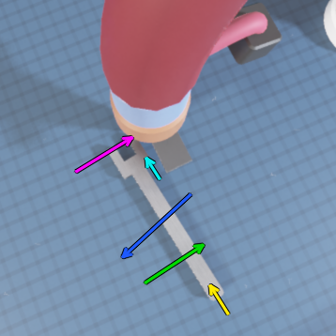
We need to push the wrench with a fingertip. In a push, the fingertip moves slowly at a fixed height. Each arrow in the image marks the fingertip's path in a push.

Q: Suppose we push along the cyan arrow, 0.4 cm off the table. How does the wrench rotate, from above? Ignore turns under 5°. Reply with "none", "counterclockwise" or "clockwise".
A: none
